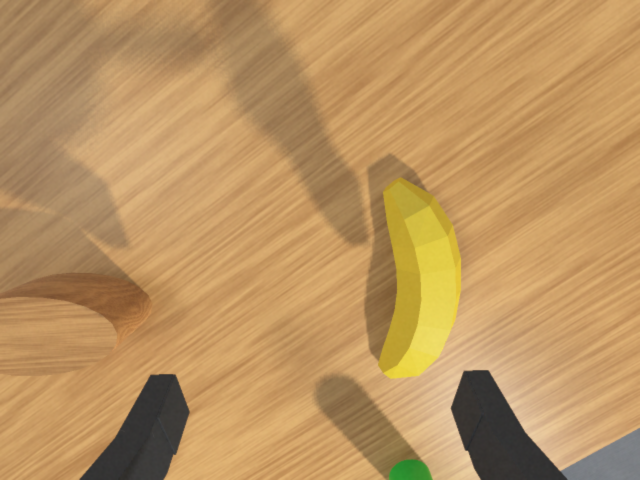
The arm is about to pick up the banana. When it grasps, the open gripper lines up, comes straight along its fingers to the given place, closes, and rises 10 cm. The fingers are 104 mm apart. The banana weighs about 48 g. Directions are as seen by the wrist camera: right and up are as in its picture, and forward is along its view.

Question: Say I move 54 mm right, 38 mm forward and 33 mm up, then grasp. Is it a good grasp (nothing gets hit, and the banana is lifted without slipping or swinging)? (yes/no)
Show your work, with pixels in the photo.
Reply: Open fingertips: (323, 292) and (535, 289)
Their height above the table: 14 mm
Way in: clear.
The fingers overlap it by 18 mm from their tips.
Width at the pads: 31 mm
Once gripped, the pads press on it about 10° from head-on.
Weight: about 48 g
Center of mass: (420, 288)
The pads can hold that.
Answer: yes

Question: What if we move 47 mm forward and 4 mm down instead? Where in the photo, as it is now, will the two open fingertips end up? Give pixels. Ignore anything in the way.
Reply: (219, 360) and (420, 357)
